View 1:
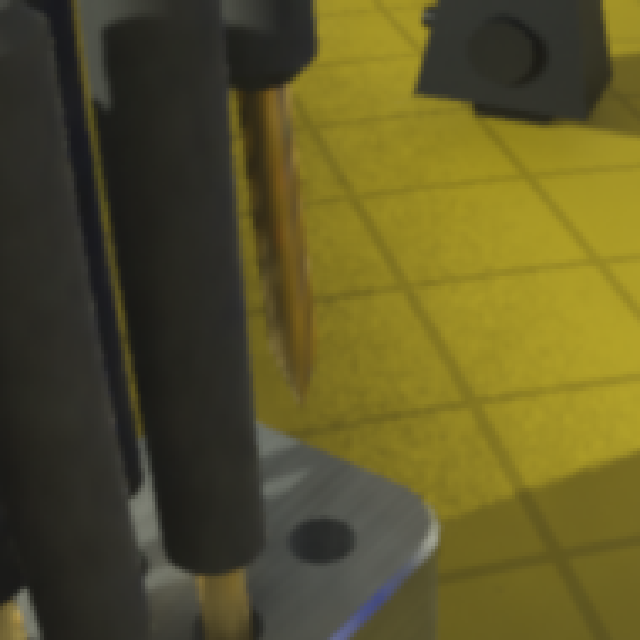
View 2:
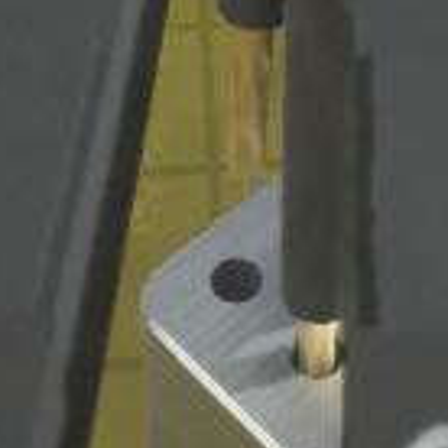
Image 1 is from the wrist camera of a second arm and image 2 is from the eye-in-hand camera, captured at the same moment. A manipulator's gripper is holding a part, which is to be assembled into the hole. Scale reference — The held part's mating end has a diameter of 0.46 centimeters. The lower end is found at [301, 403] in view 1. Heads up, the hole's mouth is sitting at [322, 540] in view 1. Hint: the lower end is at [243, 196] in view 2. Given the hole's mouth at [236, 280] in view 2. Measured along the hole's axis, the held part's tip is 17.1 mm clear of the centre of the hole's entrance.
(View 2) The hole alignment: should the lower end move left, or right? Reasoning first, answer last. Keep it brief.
Lower end at [243, 196], hole at [236, 280]
Gap along the axis ≈ 17.1 mm
Pushed straight in, it lands at [243, 287]
Its miss has a component of 7.4 px right
Scale that way ≈ 7.37 px/mm
Offset = 7.4 / 7.37 = 1.0 mm
=> left
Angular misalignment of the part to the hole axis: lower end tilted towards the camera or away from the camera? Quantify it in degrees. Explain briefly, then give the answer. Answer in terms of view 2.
If it were straight, the part would be seen about 42° from end-on
It's seen about 38° from end-on
Its back end leans 42 - 38 = 4° towards the camera, so its lower end points away from the camera
=> away, 4°
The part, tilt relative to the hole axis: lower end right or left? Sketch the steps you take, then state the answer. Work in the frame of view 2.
Lower end at [243, 196]
30 mm back along its center line: [254, 30]
If it were straight, that would be at [243, 16]
The difference has a component of 11.4 px right
At about 8.41 px/mm, that's 11.4 / 8.41 = 1.4 mm
Its back end leans asin(1.4 / 30) = 3° that way, so its lower end points left
=> left
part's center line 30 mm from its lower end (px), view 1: [265, 111]
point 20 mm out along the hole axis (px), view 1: [312, 384]
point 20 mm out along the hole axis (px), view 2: [235, 173]
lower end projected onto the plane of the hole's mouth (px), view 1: [310, 535]
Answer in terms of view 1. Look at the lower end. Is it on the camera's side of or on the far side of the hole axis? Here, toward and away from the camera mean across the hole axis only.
far side
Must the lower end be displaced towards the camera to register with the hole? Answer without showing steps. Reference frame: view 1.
yes
